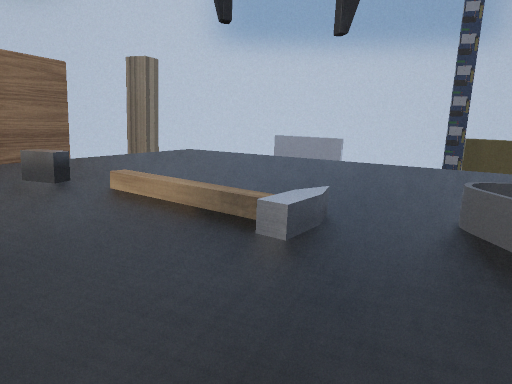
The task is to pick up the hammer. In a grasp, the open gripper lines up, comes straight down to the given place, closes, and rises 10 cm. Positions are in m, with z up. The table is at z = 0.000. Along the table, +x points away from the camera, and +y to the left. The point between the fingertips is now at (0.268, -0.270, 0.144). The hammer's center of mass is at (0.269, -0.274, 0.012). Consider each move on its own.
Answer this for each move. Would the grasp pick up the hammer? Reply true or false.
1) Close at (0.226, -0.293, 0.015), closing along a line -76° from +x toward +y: false
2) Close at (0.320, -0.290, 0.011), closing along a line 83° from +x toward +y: false
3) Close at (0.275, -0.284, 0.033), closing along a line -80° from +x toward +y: false
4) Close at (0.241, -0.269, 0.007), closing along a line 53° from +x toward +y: true
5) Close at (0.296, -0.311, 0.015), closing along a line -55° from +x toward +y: false
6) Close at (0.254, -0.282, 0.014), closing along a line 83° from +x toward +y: true
